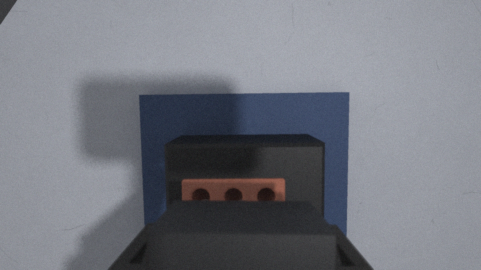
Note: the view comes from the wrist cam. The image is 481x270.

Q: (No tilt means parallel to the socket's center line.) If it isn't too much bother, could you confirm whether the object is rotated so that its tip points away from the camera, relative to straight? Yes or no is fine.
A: Yes

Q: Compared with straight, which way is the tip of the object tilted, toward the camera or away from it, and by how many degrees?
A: Away from the camera, 3.7°

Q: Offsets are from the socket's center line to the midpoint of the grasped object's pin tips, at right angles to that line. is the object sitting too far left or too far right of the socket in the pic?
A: too far right

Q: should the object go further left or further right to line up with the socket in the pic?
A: further left
